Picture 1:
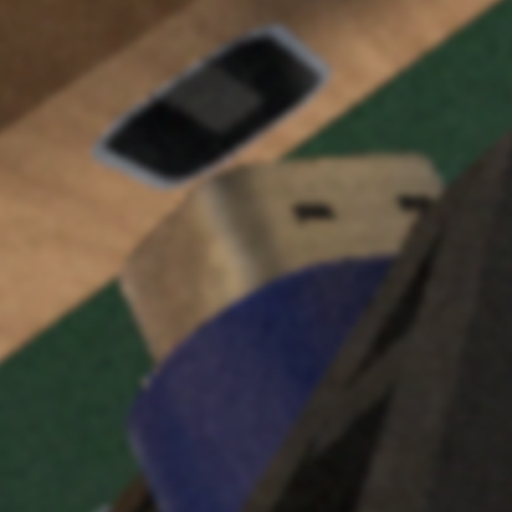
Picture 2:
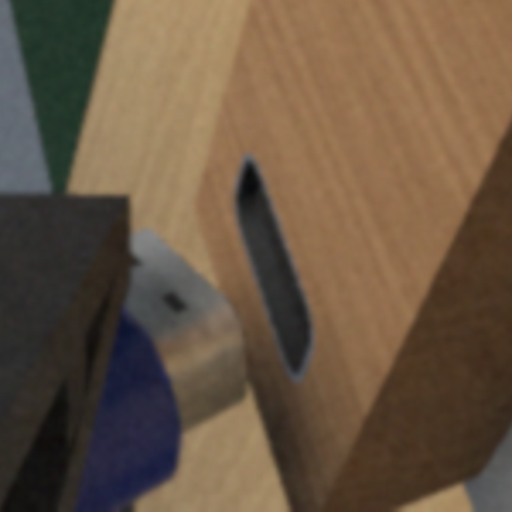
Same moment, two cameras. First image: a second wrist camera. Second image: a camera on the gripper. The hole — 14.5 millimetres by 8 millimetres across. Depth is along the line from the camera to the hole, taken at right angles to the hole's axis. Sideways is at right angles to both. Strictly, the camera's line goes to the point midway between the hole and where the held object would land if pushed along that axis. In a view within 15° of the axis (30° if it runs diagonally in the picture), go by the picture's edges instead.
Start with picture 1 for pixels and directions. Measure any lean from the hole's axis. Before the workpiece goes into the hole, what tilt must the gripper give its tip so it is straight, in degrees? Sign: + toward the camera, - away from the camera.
+11°

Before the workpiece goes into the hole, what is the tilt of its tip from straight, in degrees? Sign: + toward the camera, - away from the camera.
-11°

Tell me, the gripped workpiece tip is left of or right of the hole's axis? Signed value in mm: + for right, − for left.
-0.1

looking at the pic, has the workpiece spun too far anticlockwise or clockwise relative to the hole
anticlockwise

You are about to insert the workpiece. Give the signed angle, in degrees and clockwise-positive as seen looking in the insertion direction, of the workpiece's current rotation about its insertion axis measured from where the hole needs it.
-30°

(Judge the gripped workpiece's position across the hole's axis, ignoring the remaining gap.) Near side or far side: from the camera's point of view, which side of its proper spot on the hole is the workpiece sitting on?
Near side

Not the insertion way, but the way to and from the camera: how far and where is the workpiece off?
1.5 mm too close to the camera

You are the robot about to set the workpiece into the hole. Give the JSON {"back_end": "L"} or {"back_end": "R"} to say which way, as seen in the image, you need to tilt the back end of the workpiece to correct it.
{"back_end": "R"}
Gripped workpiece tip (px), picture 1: x=281, y=214
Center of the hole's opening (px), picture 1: x=219, y=110
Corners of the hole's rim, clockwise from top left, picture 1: x=87, y=142, x=259, y=23, x=331, y=82, x=183, y=188
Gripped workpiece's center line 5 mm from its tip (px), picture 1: x=328, y=307
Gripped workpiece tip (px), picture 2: x=194, y=310
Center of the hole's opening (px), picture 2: x=271, y=264
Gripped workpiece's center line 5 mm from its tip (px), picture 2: x=126, y=344
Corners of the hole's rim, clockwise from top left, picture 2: x=250, y=147, x=316, y=332, x=294, y=387, x=232, y=205
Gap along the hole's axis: 6.1 mm
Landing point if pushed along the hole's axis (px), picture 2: x=278, y=284
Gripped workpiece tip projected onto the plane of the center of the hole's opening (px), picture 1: x=211, y=103

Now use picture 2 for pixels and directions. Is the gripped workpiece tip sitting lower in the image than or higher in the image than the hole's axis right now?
Lower
